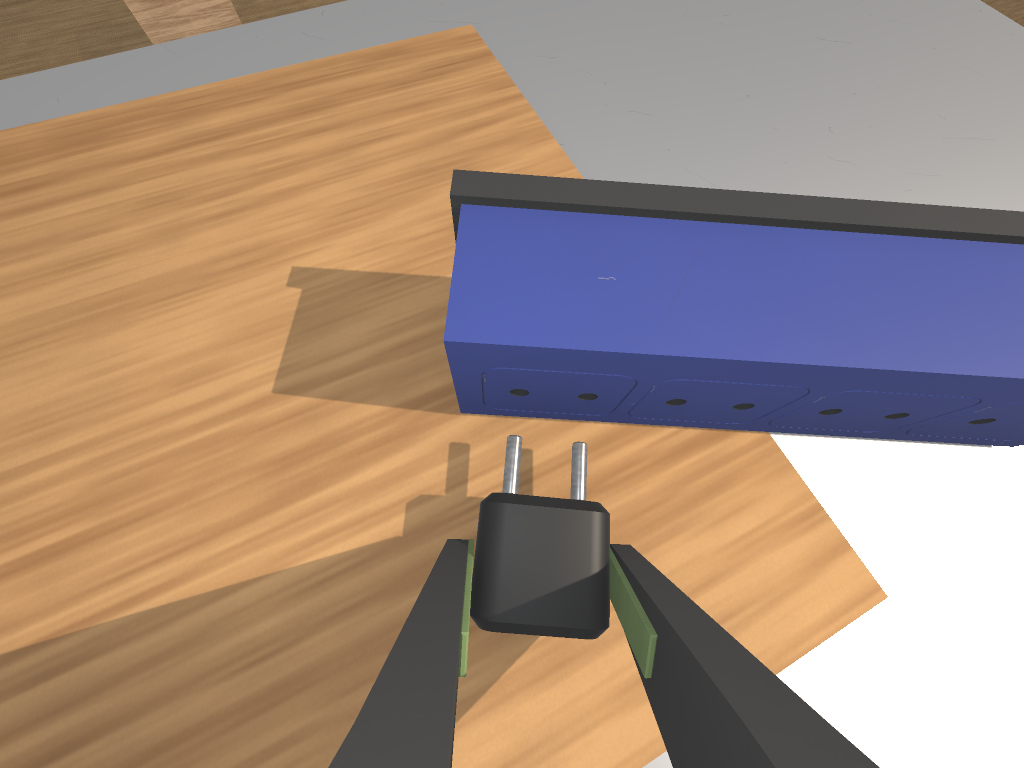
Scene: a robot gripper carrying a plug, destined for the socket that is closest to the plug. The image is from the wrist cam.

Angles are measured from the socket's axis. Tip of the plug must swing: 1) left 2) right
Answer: 1
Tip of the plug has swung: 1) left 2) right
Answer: 2
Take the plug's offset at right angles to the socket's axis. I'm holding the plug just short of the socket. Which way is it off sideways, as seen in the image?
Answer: Left.
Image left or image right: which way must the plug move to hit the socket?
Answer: Image right
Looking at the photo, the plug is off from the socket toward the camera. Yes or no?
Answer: No
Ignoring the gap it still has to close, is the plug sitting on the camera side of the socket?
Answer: No
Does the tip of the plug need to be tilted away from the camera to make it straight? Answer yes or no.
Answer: yes
